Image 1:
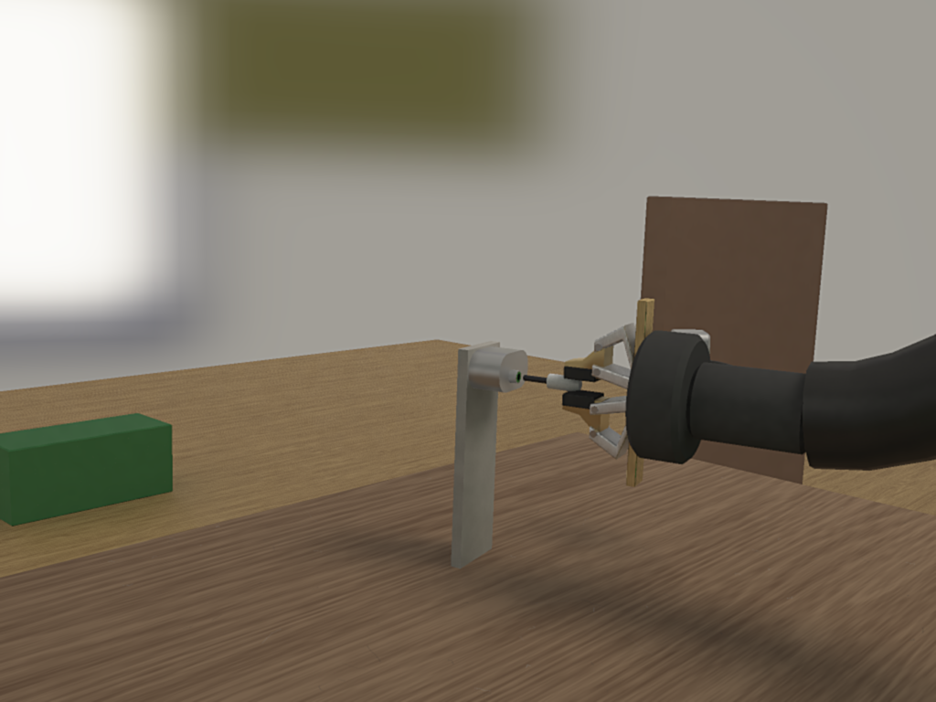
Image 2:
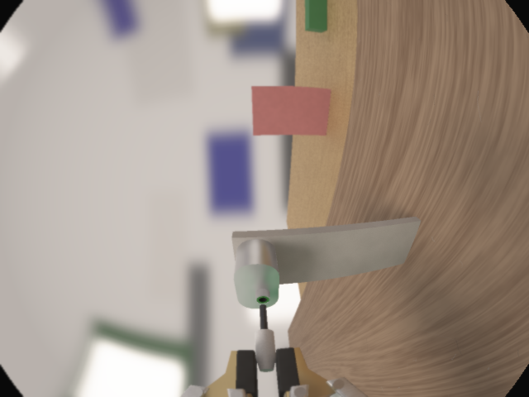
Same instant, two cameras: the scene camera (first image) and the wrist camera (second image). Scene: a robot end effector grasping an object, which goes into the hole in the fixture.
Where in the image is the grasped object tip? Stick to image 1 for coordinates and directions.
[523, 377]
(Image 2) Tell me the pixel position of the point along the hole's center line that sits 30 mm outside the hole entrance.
[265, 346]
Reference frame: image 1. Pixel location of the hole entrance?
[518, 377]
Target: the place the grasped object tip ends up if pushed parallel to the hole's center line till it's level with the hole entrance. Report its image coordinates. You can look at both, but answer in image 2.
[262, 300]
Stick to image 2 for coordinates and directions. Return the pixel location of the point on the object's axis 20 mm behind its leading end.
[264, 336]
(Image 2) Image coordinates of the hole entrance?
[262, 299]
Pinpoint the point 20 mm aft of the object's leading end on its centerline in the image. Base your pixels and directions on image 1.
[552, 381]
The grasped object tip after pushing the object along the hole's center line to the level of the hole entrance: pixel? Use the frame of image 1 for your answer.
[518, 376]
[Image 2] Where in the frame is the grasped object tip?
[262, 305]
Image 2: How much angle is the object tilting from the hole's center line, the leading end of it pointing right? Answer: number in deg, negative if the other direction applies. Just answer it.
0
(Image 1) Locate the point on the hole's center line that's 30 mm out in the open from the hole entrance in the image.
[561, 382]
